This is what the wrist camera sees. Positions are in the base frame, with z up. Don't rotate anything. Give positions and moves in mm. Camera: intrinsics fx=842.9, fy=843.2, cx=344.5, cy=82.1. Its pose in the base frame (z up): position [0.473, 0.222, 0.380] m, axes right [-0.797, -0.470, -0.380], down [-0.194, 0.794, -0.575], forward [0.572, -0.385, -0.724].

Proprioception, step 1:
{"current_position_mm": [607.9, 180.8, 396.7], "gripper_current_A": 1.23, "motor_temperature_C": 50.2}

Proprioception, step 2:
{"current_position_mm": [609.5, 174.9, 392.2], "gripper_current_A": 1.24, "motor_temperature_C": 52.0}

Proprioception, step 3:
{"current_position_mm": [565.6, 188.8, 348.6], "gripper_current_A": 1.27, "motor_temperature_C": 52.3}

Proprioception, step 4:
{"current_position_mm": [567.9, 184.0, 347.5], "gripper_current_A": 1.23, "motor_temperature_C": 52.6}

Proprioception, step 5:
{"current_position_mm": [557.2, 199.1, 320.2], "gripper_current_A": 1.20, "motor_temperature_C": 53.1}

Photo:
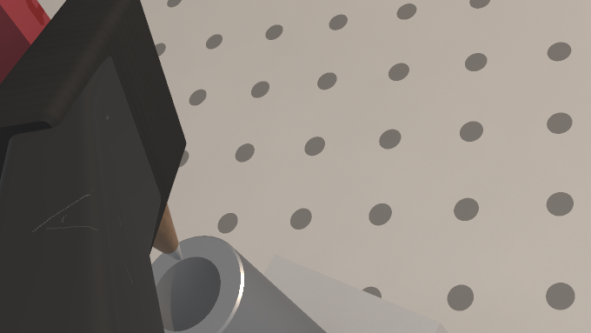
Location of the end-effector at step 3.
[565.6, 188.8, 348.6]
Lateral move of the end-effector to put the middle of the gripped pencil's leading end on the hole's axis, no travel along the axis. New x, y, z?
[560.0, 202.4, 320.2]
